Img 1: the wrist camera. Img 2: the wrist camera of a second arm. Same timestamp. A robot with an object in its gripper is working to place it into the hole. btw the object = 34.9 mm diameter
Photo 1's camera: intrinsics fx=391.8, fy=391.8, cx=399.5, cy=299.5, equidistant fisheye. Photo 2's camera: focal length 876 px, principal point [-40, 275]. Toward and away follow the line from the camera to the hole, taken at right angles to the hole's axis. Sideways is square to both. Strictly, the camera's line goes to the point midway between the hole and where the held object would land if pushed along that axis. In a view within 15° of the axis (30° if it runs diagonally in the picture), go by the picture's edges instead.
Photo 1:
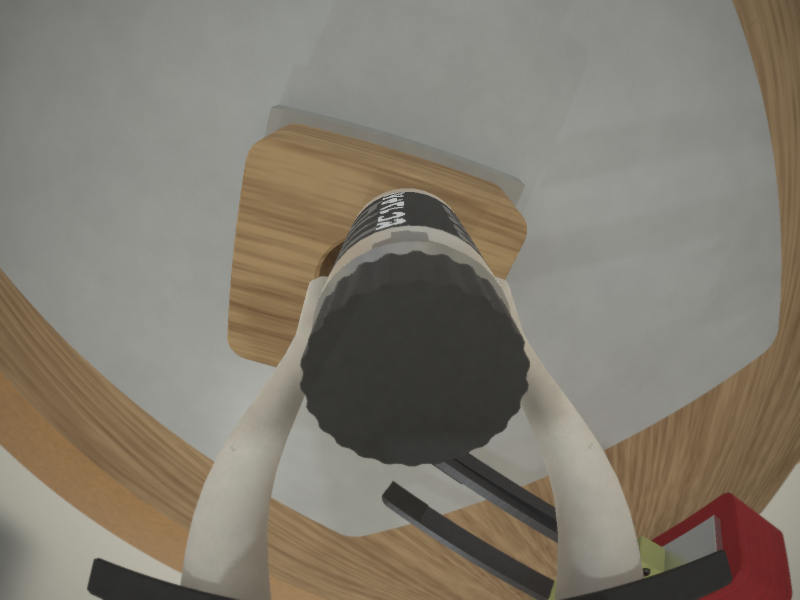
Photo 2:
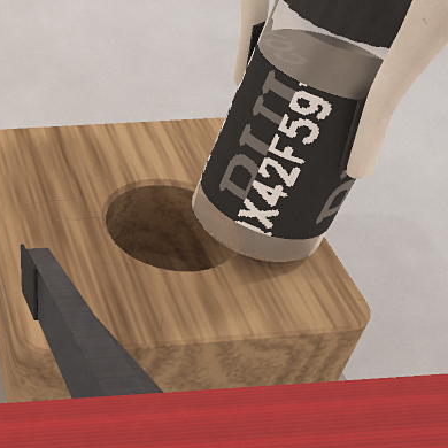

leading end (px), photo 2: [252, 224]
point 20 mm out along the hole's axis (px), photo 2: [188, 163]
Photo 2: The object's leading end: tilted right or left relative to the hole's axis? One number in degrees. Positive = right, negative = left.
-6
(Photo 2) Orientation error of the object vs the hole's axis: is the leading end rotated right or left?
left
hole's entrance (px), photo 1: [371, 286]
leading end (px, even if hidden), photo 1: [406, 243]
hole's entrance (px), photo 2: [172, 222]
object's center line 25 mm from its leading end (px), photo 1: [408, 271]
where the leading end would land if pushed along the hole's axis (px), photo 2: [249, 232]
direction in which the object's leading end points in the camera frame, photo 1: [0.00, -0.42, 0.91]
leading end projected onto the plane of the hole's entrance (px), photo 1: [406, 239]
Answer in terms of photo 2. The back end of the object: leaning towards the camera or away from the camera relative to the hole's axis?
away
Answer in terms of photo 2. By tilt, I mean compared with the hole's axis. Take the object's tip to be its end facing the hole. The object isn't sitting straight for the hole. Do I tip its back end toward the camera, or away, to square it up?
Toward
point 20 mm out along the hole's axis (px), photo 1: [367, 321]
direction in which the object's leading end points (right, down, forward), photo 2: [-0.17, 0.75, 0.64]
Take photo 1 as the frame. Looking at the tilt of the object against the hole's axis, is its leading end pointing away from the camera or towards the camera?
away
